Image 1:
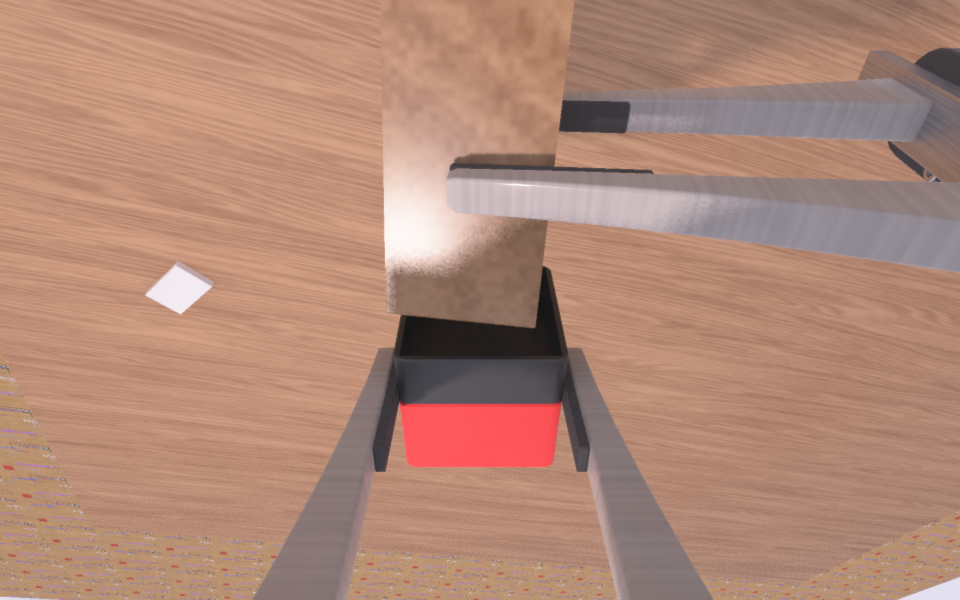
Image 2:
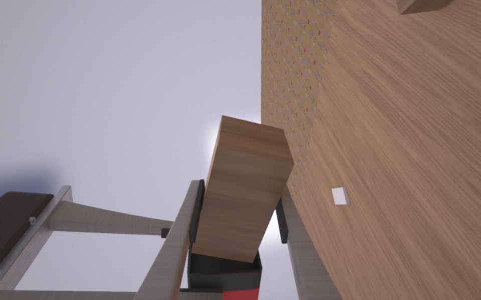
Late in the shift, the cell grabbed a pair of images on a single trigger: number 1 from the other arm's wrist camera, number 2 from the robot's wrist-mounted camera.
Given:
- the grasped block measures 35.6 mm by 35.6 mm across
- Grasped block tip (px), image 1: (468, 291)
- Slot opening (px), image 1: (480, 306)
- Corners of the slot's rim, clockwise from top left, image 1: (414, 267), (545, 267), (562, 355), (399, 355)
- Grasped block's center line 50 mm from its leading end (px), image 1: (480, 90)
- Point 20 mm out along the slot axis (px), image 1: (480, 242)
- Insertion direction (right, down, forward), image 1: [0.00, 0.81, 0.59]
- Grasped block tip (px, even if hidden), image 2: (223, 234)
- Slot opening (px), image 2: (223, 244)
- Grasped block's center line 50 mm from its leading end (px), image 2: (243, 171)
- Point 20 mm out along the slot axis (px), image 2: (224, 220)
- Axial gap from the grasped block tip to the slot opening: 5 mm
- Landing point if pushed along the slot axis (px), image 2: (223, 240)
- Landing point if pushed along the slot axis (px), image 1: (469, 306)
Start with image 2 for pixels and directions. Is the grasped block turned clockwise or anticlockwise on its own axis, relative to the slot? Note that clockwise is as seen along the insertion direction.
Clockwise
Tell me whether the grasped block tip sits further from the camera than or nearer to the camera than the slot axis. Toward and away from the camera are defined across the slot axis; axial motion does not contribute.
Further
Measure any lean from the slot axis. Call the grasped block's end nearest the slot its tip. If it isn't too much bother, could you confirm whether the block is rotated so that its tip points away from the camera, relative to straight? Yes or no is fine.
Yes
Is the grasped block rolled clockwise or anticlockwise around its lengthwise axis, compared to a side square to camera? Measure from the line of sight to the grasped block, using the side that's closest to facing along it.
Anticlockwise
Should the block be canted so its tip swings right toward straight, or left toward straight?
Right
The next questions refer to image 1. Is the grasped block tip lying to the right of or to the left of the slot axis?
Left
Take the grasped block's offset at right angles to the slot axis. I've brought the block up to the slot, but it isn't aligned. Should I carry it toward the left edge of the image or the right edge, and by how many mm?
The right edge, 3 mm
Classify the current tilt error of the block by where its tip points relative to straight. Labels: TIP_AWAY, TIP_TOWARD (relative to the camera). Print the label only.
TIP_TOWARD
